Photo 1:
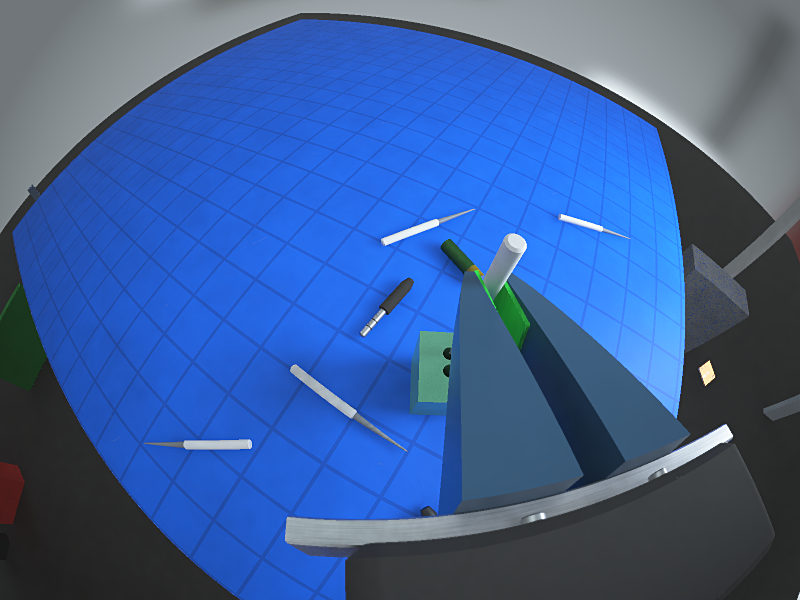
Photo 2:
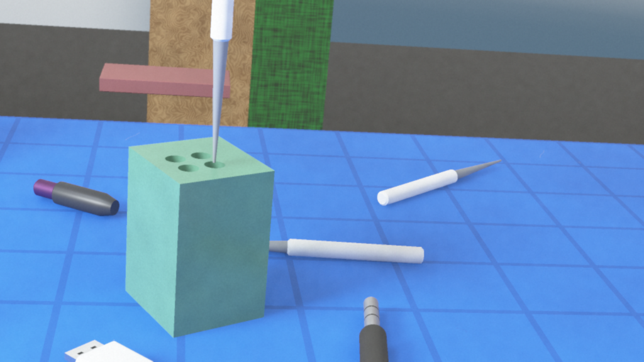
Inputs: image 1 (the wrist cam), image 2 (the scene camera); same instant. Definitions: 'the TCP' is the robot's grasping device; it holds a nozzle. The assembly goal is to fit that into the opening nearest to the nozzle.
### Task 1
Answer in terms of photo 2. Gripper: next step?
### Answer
It's lined up and straight, so slide it straight in.
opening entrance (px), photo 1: (449, 353)
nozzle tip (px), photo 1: (450, 353)
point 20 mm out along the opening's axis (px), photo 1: (456, 342)
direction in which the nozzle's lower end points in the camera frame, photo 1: [-0.05, 0.46, 0.88]
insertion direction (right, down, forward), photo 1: [-0.05, 0.46, 0.88]
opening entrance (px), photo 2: (214, 164)
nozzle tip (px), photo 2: (214, 162)
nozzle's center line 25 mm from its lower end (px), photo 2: (217, 101)
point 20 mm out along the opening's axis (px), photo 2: (217, 116)
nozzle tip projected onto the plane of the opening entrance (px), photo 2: (214, 164)
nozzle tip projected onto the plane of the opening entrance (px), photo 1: (449, 353)
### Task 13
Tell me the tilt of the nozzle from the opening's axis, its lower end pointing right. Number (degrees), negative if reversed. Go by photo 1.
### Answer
0
